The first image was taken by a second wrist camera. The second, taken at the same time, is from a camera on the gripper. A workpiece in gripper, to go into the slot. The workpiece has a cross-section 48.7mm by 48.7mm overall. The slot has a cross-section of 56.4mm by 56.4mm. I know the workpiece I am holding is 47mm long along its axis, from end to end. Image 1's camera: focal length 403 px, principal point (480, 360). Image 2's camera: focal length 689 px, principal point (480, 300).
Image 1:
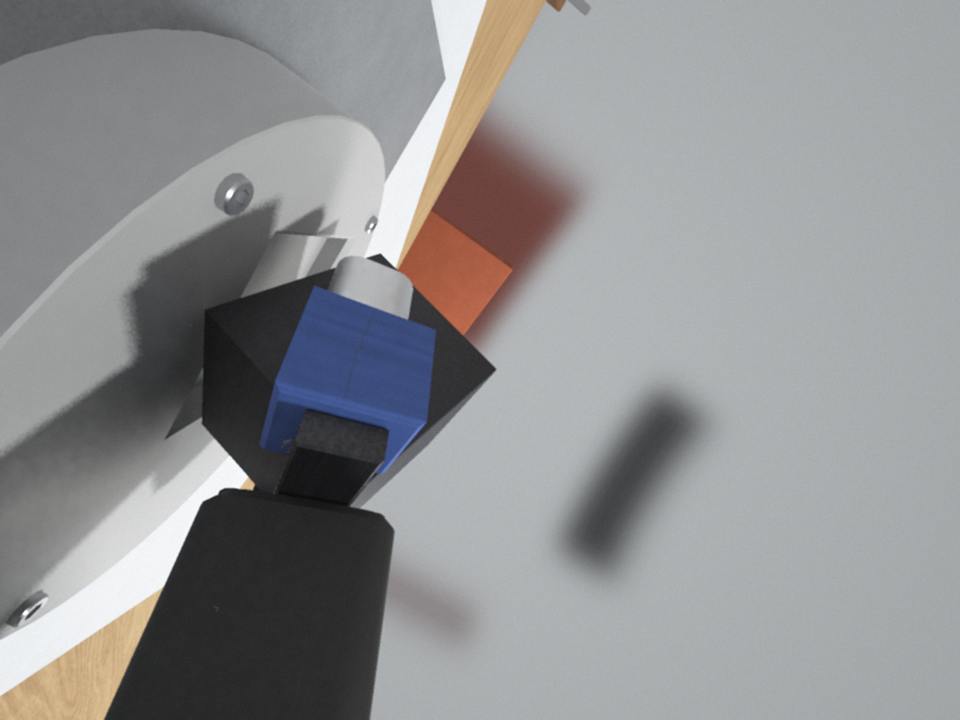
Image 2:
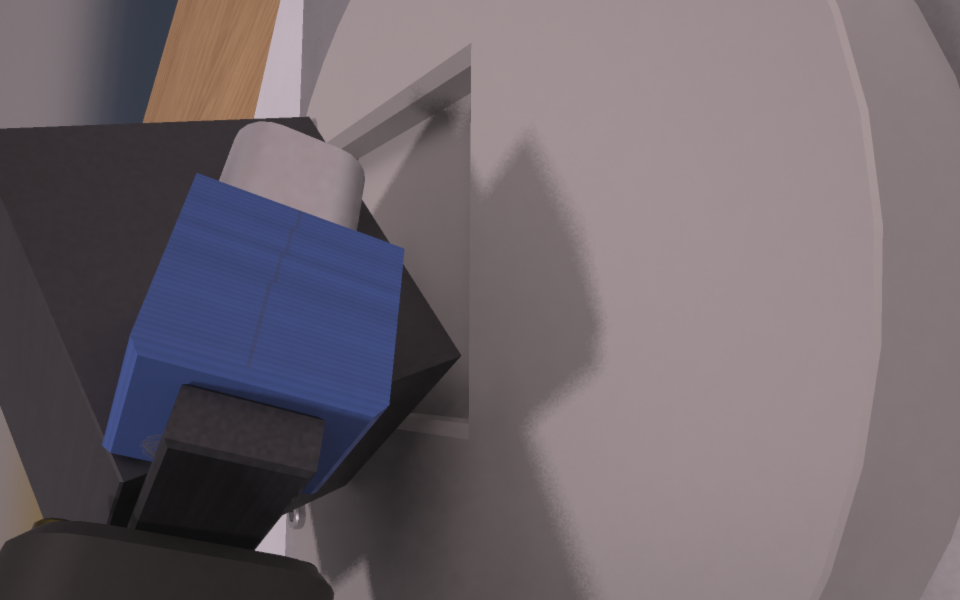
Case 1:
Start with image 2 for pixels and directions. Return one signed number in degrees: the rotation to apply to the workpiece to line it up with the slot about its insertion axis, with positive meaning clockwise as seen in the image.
30
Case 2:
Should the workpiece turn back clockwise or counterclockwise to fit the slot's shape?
clockwise
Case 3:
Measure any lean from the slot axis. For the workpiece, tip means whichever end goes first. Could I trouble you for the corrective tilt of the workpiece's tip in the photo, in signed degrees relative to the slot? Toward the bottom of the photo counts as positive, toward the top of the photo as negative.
+15°
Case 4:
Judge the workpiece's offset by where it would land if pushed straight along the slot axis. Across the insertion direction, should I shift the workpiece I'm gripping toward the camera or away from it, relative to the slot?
I should shift it toward the camera.
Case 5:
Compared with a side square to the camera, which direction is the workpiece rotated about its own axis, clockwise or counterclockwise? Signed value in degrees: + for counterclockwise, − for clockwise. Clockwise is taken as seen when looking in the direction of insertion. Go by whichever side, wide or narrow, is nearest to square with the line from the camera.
27
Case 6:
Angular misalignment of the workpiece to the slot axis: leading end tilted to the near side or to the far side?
Far side
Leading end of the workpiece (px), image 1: (291, 336)
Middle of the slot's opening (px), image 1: (278, 320)
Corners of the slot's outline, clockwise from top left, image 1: (276, 238), (353, 242), (279, 367), (173, 430)
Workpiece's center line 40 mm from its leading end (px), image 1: (388, 439)
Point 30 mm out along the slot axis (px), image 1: (364, 373)
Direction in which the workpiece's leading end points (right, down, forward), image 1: [-0.70, -0.71, 0.10]
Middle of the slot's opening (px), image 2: (379, 260)
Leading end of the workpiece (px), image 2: (330, 314)
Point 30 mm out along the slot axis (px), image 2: (210, 243)
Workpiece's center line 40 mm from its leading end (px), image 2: (88, 379)
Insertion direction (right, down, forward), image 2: [0.82, 0.06, 0.57]
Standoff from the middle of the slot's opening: 8 mm
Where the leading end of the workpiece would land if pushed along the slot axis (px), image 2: (372, 316)
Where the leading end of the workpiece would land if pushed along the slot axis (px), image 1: (264, 319)
